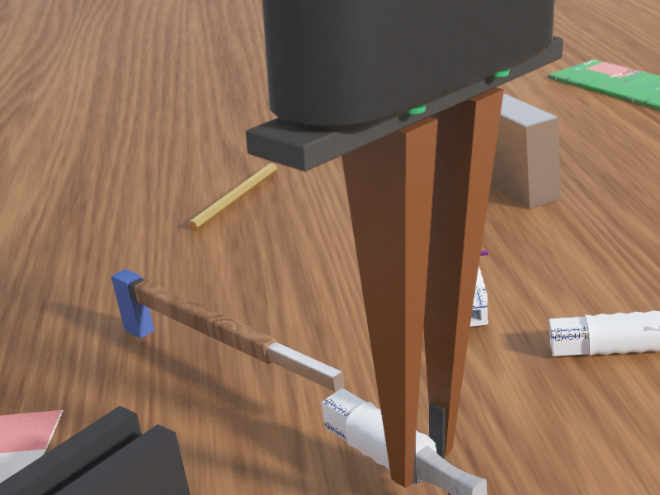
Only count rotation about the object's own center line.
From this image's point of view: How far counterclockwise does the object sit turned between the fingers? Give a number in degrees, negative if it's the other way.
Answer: 5
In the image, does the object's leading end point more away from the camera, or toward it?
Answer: away
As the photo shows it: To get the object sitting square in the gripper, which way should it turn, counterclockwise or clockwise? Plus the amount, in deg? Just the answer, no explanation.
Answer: 5 degrees clockwise
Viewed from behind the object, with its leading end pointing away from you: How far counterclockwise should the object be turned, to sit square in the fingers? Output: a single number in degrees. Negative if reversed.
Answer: -5
